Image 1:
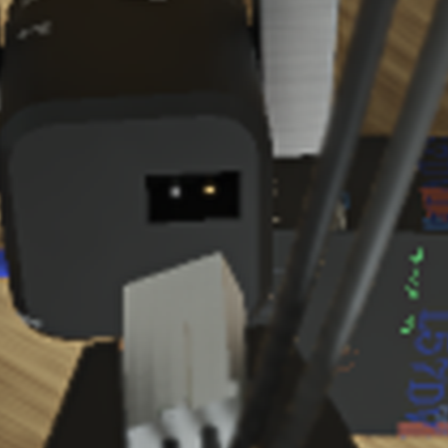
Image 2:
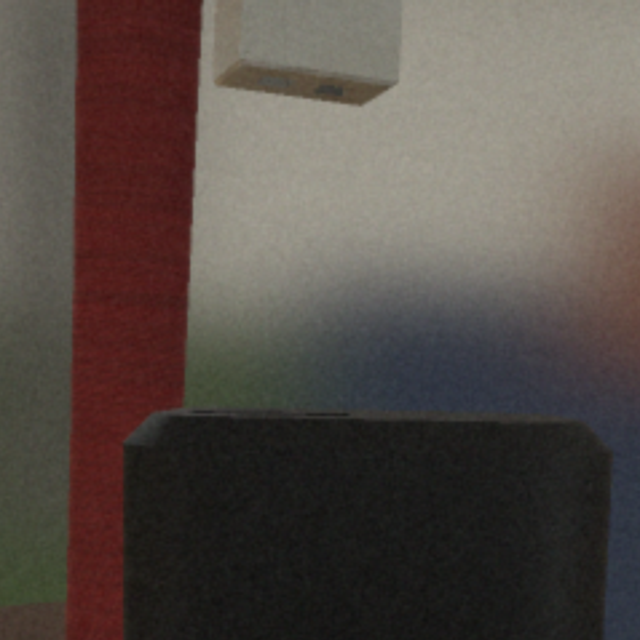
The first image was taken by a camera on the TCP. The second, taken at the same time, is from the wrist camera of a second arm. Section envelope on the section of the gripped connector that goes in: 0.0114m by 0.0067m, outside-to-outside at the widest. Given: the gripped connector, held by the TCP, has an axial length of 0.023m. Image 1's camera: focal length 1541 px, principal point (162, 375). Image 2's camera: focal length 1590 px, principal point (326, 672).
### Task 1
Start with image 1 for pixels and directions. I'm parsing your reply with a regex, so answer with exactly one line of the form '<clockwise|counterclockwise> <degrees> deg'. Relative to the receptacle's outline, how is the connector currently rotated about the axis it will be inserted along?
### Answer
counterclockwise 21 deg

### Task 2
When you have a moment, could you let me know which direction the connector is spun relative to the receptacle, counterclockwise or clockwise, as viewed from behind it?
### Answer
Counterclockwise

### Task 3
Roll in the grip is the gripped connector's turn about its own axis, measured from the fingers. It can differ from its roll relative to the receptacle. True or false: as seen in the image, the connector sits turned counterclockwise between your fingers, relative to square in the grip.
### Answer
True

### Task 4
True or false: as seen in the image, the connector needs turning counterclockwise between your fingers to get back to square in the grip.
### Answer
False

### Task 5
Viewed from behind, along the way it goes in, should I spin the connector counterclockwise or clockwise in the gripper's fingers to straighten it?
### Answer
clockwise

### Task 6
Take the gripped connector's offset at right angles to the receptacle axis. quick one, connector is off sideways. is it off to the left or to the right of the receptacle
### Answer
to the left

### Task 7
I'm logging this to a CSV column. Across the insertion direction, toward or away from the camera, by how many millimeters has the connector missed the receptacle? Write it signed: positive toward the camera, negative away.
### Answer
2.3

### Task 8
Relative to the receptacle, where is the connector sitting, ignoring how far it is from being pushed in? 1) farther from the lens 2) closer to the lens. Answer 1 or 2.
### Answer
2

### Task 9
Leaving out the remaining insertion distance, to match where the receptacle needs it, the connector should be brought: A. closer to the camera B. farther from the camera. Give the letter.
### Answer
B

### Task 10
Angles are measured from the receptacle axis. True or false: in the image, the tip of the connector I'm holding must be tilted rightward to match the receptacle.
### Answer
False

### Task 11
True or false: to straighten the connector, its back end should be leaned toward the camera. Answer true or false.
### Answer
true

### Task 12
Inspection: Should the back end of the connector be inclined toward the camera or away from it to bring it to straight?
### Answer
The back end should be inclined 5° toward the camera.
